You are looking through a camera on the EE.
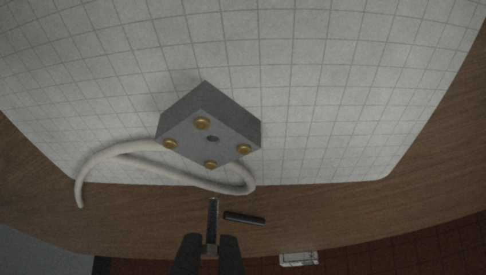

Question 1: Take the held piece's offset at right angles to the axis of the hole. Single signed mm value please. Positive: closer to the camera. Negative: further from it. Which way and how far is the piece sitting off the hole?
-1.7
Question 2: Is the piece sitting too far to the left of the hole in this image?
No
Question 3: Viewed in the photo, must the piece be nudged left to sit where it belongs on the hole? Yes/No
Yes
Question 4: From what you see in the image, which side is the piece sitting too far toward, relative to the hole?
The right
